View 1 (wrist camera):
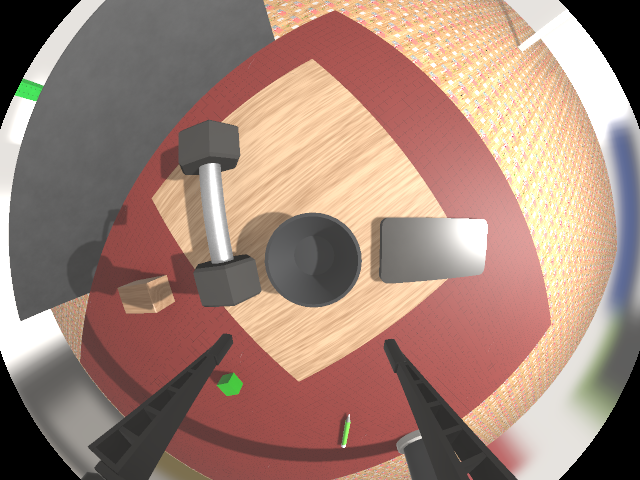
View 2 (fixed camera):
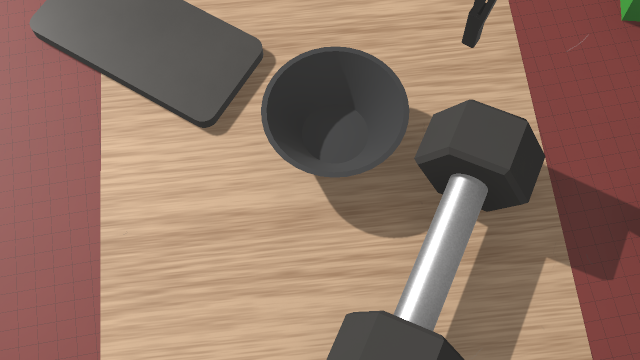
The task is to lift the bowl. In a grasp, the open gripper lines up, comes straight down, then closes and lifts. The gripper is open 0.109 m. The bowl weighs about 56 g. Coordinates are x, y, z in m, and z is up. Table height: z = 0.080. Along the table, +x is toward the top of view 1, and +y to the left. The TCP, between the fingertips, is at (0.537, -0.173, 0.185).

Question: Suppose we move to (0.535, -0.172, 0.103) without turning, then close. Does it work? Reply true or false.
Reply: false

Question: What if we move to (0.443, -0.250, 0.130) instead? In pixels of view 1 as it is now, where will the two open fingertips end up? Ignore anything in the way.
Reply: (332, 383) and (422, 374)

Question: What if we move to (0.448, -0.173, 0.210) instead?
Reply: (244, 432) and (373, 437)
